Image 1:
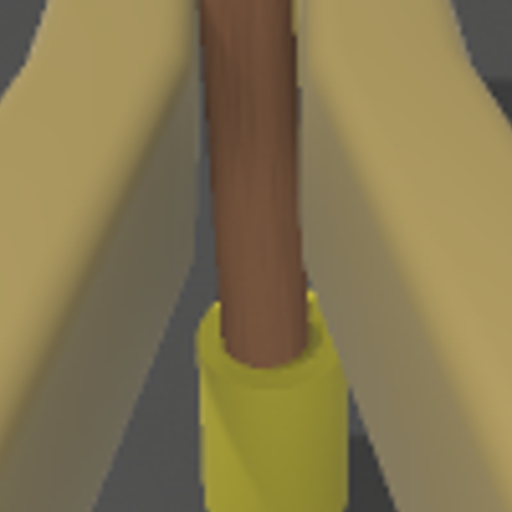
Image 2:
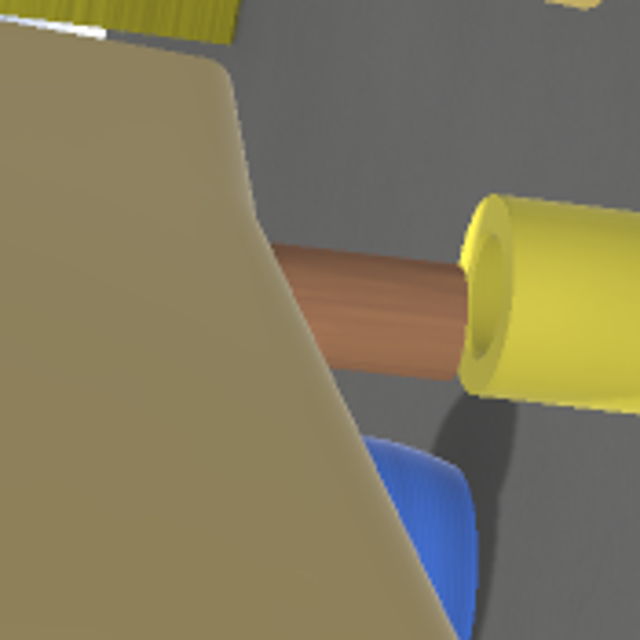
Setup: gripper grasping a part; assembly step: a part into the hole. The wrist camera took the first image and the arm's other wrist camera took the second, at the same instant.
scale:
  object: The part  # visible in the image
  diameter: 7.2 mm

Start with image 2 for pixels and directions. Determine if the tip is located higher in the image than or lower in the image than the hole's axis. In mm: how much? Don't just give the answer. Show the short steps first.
Tip at (453, 322), hole at (483, 294)
Gap along the axis ≈ 2.3 mm
Pushed straight in, it lands at (489, 326)
Its miss has a component of 31.6 px toward the bottom of the picture
Scale that way ≈ 16.19 px/mm
Offset = 31.6 / 16.19 = 2.0 mm
So: Lower, 2.0 mm
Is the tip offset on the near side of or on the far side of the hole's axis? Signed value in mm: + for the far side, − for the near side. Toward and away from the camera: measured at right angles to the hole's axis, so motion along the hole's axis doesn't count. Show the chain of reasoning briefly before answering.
Image 2: tip at (453, 322), hole at (483, 294)
Image 1: tip at (265, 337), hole at (272, 335)
Let g be the gap along the axis, d the offset away from image 2's camera, and s the offset downward in image 2
s ≈ 2.0 mm
In image 2 it looks 1.6 mm out along the axis: 0.96 g + 0.28 d = 1.6
In image 1 it looks -0.6 mm across the axis (right is positive): -0.53 d - 0.85 s = -0.6
Solving: g = 2.3 mm, d = -2.1 mm
So: -2.1
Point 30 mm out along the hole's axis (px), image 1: (266, 38)
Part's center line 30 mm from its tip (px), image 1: (247, 28)
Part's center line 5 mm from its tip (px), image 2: (374, 313)
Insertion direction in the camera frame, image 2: [0.98, 0.13, 0.15]
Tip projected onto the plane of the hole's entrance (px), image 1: (266, 359)
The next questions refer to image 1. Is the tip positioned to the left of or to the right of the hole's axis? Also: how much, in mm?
Left, 0.6 mm
